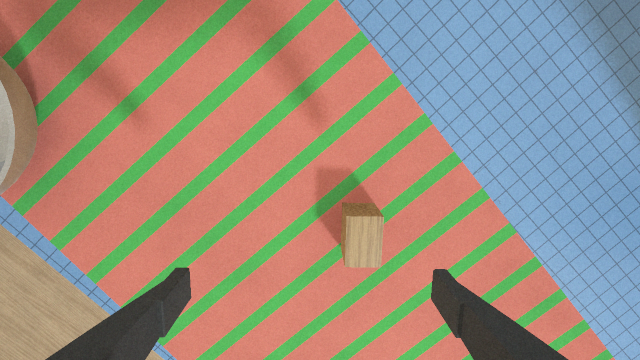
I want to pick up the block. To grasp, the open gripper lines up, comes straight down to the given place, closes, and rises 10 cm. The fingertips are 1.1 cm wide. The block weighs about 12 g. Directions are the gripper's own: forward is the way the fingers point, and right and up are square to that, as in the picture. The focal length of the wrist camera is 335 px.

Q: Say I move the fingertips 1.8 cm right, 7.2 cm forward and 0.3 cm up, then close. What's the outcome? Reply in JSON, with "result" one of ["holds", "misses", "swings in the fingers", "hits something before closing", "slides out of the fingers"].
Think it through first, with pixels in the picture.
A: Open fingertips: (260, 222) and (420, 223)
Their height above the table: 1.3 cm
Way in: clear.
The fingers overlap it by 1.8 cm from their tips.
Width at the pads: 2.1 cm
Once gripped, the pads press on it head-on.
Weight: about 12 g
Center of mass: (360, 233), 0.6 cm horizontally from the middle of where it's gripped
The pads can hold that.
Answer: {"result": "holds"}

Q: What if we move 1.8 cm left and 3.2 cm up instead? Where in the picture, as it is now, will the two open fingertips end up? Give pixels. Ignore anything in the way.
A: (139, 209) and (392, 211)

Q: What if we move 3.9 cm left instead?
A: (96, 282) and (340, 283)
